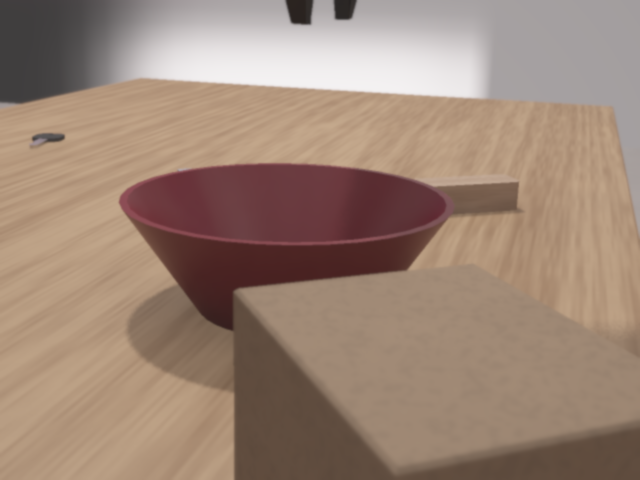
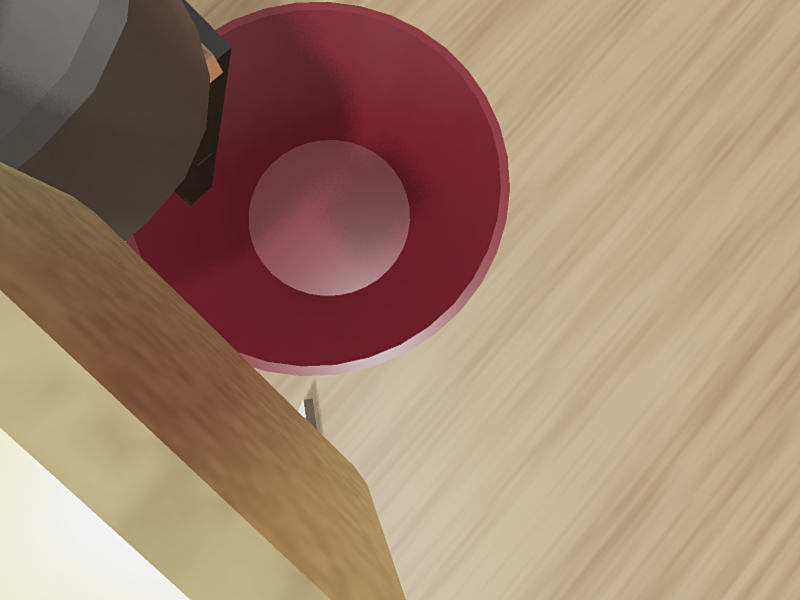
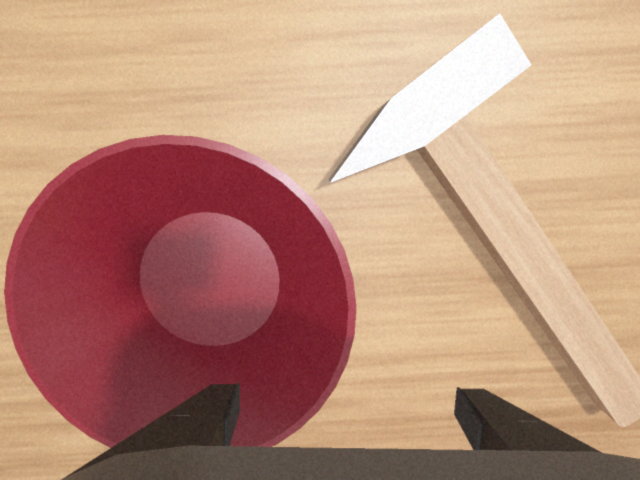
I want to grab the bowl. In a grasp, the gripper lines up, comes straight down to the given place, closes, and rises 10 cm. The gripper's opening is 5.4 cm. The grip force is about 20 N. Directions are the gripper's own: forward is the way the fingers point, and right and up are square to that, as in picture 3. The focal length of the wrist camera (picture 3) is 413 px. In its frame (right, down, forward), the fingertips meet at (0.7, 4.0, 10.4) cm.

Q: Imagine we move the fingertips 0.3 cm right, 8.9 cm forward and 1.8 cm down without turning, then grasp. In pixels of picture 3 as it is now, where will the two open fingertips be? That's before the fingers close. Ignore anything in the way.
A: (280, 322) and (395, 324)

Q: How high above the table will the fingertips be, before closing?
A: 3.7 cm

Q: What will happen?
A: It swings in the fingers, since they grip too far from its center of mass.
